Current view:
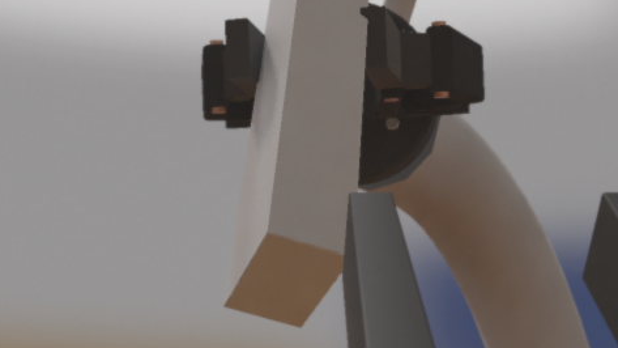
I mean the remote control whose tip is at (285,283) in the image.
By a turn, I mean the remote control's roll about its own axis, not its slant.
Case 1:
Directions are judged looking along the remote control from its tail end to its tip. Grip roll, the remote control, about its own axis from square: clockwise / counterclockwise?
counterclockwise
